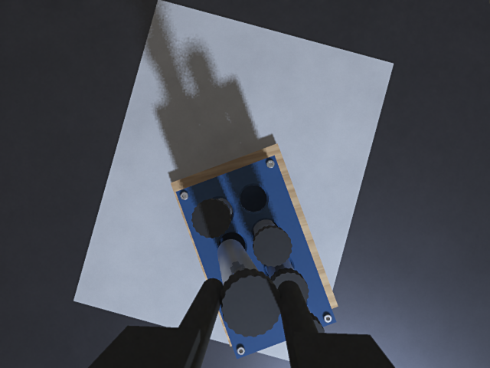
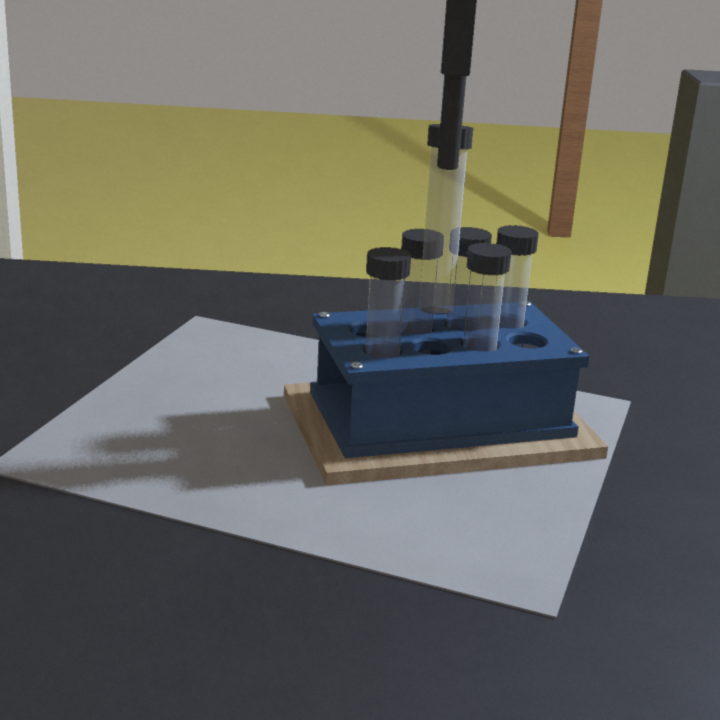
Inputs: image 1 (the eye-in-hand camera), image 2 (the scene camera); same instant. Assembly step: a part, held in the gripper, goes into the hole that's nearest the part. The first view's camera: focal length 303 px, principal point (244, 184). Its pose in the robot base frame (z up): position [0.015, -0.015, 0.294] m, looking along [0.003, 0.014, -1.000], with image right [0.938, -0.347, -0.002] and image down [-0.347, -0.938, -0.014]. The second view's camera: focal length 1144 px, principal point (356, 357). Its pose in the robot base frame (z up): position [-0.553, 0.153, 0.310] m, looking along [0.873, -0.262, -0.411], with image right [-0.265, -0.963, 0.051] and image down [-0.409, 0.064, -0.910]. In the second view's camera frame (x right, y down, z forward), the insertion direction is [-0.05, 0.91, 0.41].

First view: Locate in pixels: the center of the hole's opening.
(231, 246)
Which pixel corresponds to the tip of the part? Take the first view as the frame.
(230, 252)
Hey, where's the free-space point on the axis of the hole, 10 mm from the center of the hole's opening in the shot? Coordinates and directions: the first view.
(231, 248)
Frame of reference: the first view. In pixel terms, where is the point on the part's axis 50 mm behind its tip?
(238, 271)
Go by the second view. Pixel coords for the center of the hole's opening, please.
(432, 346)
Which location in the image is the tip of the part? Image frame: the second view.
(435, 310)
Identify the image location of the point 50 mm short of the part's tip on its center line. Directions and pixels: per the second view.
(443, 219)
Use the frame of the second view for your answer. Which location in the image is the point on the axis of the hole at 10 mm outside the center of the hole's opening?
(433, 329)
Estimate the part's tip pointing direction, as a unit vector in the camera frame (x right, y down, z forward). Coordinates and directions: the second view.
[-0.06, 0.96, 0.29]
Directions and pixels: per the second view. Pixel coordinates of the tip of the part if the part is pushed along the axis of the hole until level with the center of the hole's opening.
(432, 346)
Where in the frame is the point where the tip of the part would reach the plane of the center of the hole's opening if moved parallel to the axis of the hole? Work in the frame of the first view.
(231, 246)
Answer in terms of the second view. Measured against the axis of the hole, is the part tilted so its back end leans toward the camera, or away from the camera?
Away
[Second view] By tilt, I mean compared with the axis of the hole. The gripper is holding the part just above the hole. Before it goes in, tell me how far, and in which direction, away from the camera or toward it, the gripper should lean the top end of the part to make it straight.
7.6 degrees, toward the camera
